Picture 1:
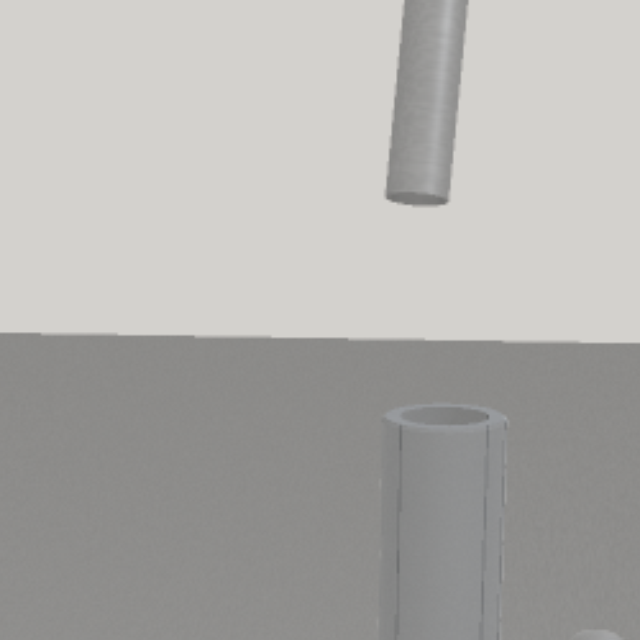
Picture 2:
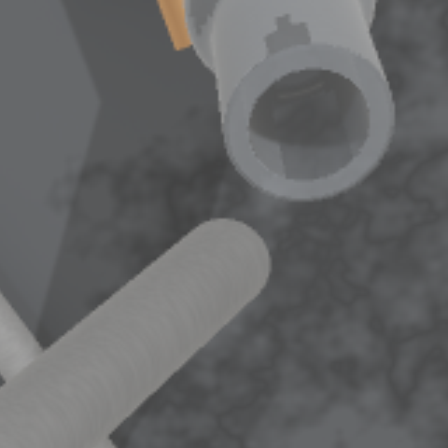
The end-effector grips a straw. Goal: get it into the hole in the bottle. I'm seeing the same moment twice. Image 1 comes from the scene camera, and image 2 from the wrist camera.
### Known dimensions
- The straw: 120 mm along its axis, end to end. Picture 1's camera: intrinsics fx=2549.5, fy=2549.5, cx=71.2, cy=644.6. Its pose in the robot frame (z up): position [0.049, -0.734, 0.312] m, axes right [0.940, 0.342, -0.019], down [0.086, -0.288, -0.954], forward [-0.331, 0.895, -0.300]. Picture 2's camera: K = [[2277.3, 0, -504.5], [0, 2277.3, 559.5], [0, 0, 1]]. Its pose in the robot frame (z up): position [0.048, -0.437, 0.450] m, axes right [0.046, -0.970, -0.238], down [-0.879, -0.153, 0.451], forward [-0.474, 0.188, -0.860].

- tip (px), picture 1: (416, 199)
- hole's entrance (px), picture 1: (444, 415)
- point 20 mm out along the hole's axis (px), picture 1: (449, 233)
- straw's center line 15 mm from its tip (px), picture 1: (429, 64)
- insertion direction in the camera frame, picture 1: [0.02, 0.95, 0.30]
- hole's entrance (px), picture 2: (308, 125)
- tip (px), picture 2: (224, 262)
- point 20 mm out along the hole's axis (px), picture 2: (326, 199)
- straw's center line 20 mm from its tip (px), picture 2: (136, 340)
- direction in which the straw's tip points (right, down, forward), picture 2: [0.55, -0.37, 0.75]
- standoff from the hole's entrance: 23 mm
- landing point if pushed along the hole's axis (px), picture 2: (214, 173)
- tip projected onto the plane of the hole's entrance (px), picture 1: (412, 401)

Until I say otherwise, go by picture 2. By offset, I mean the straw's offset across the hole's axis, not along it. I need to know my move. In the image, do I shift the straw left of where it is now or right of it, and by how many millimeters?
Right of it, 8 mm

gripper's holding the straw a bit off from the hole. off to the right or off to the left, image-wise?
to the left

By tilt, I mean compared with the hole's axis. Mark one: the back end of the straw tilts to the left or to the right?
left

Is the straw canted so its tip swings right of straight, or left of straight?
Right

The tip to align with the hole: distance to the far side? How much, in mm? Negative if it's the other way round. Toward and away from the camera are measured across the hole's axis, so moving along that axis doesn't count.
-2

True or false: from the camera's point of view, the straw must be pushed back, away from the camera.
False

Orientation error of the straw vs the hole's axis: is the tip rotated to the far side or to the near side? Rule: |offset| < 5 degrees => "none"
far side

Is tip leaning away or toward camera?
away
